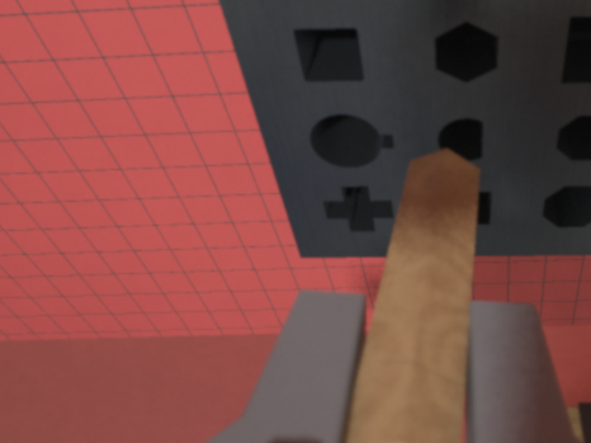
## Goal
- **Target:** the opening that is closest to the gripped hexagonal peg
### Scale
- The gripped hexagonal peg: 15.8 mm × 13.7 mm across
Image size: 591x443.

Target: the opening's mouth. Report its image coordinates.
[466, 53]
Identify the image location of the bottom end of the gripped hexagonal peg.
[443, 181]
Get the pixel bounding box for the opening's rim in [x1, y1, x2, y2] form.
[434, 23, 498, 81]
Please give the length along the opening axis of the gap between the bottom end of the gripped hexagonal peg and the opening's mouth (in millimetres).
35.4
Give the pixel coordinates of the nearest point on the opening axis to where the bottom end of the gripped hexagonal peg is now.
[470, 156]
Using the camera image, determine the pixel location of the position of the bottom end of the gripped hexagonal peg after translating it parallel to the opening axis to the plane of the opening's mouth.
[444, 77]
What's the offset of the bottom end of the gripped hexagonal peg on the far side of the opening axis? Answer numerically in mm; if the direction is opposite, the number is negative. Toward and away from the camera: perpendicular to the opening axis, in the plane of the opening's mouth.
+6.7
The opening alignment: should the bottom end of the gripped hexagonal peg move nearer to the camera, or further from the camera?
nearer
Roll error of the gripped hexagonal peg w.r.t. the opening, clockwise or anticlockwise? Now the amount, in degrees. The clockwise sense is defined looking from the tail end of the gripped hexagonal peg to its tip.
5.6° clockwise
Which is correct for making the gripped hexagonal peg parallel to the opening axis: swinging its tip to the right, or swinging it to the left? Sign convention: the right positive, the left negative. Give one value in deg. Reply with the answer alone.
-4.7
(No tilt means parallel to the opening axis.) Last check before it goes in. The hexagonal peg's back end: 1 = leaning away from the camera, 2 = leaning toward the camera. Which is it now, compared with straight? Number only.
2
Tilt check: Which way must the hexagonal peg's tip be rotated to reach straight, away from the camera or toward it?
The tip must be rotated 8.7° toward the camera.
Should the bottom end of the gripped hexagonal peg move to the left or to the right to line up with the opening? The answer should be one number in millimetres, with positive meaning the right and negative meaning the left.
+5.4
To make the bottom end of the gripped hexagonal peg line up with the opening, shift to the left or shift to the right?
right
